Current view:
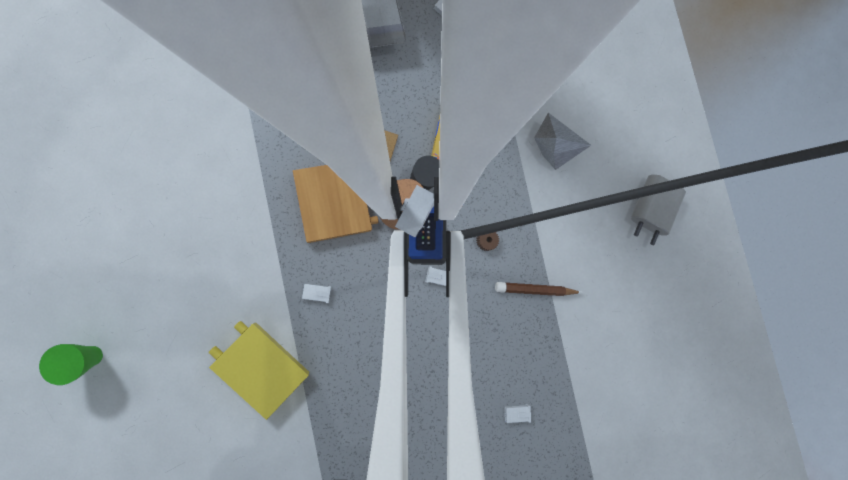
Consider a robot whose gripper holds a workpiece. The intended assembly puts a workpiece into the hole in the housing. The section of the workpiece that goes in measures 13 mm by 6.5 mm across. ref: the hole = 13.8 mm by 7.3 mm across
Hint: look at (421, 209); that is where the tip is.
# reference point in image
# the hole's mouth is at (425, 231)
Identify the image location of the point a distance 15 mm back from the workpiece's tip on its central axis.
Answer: (417, 210)
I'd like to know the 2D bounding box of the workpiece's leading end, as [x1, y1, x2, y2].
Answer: [404, 188, 437, 229]
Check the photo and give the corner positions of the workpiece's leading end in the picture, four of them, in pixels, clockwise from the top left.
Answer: (421, 188), (437, 197), (420, 229), (404, 221)
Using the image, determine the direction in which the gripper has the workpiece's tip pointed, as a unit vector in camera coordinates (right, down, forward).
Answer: [0.06, -0.09, 0.99]
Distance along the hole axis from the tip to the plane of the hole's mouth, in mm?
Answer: Can't tell exactly from nearly end-on: roughly 0 to 11 mm. A look from the side would settle it.
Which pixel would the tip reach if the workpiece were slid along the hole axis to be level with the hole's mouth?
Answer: (421, 212)
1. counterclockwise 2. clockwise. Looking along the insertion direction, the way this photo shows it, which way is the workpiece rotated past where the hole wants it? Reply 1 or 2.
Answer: 2
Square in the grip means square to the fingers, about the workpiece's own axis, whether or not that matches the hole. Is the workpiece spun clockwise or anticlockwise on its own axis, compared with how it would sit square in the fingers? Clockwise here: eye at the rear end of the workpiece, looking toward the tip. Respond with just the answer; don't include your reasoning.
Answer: Clockwise
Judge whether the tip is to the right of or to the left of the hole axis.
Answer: Left
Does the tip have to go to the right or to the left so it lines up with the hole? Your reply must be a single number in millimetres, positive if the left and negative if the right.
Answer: -1.4
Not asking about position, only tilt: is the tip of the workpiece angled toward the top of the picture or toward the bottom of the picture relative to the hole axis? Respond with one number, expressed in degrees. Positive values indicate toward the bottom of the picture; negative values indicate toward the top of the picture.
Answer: -11
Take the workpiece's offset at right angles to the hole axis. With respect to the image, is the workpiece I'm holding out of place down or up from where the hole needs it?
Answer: up
